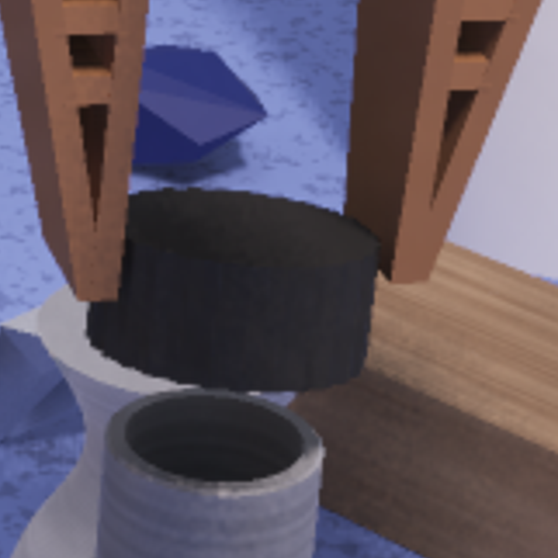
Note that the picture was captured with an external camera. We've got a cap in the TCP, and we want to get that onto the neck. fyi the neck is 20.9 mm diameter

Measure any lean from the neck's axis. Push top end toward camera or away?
toward
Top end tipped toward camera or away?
away
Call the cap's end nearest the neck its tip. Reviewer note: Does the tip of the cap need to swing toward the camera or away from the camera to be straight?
The tip needs to swing 9° away from the camera.
